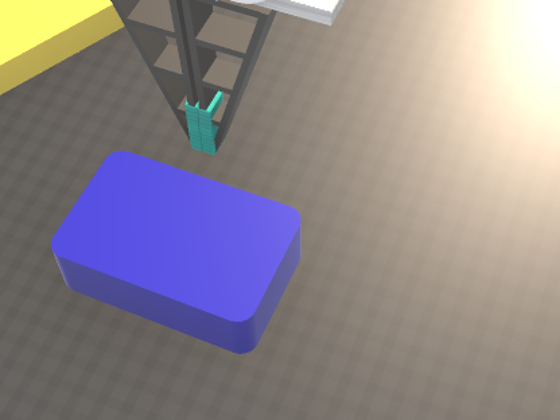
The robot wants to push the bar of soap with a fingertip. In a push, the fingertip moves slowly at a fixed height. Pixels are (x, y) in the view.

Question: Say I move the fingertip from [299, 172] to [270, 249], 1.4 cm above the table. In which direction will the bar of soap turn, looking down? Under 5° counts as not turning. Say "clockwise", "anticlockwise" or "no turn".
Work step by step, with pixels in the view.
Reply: In the view, it goes mostly down.
The center of mass is at [179, 249].
The push's line passes right of the center of mass.
Pushing down, right of the center of mass, turns it clockwise.
Answer: clockwise
